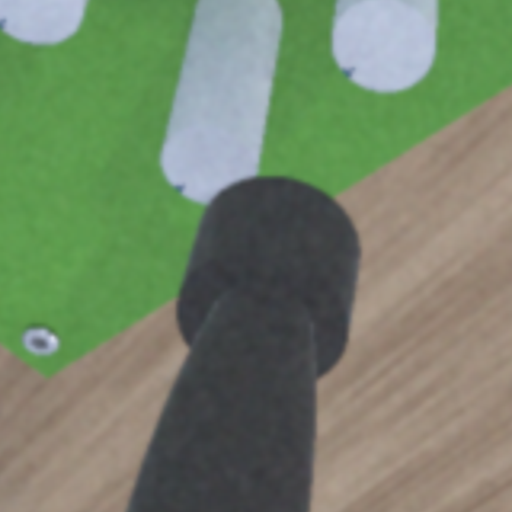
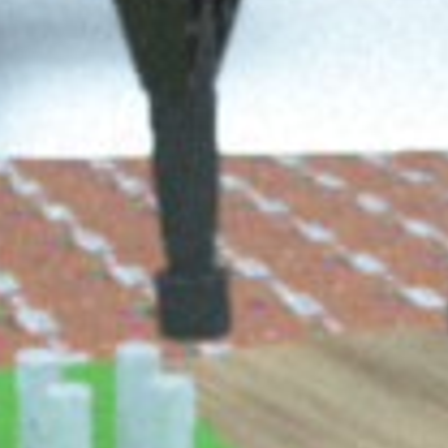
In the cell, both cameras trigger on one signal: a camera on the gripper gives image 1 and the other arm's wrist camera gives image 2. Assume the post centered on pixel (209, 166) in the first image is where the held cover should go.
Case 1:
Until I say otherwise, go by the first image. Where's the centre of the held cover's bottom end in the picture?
(280, 244)
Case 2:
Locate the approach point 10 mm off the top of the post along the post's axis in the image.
(194, 240)
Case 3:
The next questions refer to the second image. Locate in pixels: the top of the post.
(171, 382)
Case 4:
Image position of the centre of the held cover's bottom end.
(194, 332)
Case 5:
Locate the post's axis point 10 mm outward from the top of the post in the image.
(172, 328)
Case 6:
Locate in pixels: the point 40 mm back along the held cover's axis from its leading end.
(182, 102)
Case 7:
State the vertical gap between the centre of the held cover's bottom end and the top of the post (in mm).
8 mm
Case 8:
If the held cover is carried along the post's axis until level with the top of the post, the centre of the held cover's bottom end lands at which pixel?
(193, 372)
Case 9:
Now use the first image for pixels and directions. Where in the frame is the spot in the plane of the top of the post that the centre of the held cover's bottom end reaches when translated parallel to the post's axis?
(288, 187)
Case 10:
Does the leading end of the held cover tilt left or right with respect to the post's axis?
right
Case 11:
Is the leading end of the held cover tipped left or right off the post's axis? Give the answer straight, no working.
right
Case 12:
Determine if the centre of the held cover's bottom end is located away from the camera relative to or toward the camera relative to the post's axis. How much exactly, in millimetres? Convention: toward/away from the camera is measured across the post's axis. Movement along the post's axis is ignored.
0 mm
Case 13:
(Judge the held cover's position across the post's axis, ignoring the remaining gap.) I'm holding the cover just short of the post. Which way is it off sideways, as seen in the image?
Right.
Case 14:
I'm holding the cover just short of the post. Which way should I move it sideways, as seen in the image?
Left.
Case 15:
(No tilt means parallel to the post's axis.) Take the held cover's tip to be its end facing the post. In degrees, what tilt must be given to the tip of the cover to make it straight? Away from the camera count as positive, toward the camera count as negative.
-4°
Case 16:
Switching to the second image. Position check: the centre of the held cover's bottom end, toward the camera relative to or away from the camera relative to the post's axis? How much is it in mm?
away, 6 mm
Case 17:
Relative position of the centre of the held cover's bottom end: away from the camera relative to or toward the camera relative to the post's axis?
away
